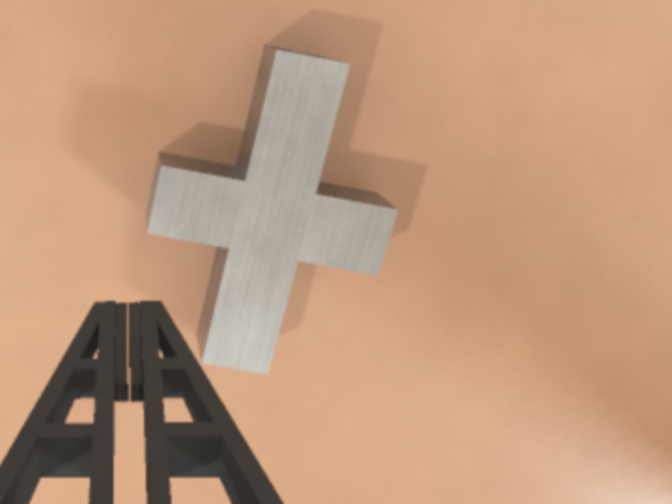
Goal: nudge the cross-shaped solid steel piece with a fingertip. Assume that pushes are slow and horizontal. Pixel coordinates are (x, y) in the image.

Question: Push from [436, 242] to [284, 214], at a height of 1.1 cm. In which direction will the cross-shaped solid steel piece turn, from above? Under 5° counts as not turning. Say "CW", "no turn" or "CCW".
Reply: no turn

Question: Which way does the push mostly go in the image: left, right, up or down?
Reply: left
